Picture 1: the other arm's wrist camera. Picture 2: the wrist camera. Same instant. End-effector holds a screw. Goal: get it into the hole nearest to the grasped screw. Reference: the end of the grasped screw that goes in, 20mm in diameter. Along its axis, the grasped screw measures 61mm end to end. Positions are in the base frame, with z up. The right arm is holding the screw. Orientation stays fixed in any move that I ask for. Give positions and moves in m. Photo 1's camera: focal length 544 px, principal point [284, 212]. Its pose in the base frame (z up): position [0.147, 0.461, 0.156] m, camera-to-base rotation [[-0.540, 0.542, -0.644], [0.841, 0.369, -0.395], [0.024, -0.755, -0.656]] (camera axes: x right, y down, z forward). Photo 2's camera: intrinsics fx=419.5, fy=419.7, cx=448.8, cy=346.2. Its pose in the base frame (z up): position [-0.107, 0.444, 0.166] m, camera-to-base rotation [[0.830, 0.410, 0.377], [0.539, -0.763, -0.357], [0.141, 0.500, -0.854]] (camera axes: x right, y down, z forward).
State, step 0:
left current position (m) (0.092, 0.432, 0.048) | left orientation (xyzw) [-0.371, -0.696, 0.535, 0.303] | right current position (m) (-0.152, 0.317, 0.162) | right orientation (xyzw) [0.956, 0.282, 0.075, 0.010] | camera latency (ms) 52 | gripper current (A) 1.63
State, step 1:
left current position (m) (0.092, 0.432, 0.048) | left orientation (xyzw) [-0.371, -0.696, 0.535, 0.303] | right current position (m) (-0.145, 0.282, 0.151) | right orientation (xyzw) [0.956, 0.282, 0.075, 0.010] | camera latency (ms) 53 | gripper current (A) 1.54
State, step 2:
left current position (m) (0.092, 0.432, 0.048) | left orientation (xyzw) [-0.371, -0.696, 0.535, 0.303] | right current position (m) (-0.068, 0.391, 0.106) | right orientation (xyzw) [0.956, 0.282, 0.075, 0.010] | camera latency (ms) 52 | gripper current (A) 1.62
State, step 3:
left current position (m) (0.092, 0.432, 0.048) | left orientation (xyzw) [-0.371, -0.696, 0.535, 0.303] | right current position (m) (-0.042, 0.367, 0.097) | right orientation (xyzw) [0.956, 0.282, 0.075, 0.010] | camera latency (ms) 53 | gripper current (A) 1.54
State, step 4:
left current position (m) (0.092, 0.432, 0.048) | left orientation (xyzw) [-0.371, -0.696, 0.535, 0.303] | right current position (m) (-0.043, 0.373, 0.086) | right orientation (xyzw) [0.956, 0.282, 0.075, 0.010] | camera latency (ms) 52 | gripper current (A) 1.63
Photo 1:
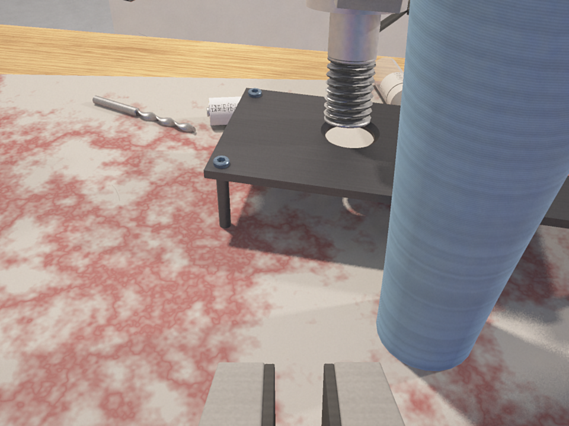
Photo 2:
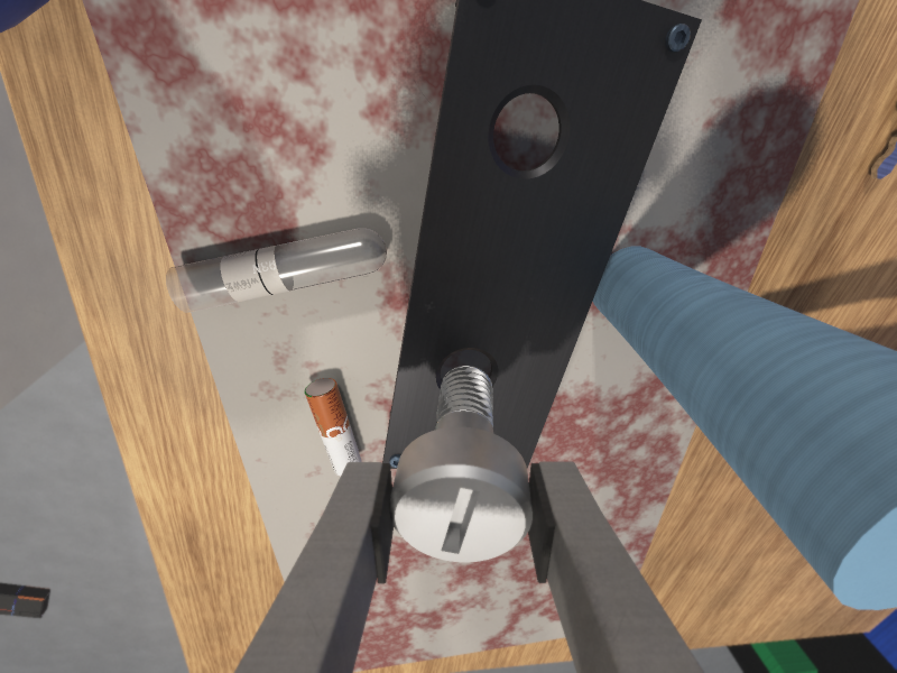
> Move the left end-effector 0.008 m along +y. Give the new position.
(0.092, 0.440, 0.048)
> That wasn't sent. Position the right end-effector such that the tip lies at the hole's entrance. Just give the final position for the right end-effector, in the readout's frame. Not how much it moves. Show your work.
Now at (-0.043, 0.373, 0.086)
Move by (0.000, 0.002, -0.004)
x: -0.043 + 0.000 = -0.043
y: 0.373 + 0.002 = 0.375
z: 0.086 - 0.004 = 0.082
=> (-0.043, 0.375, 0.082)
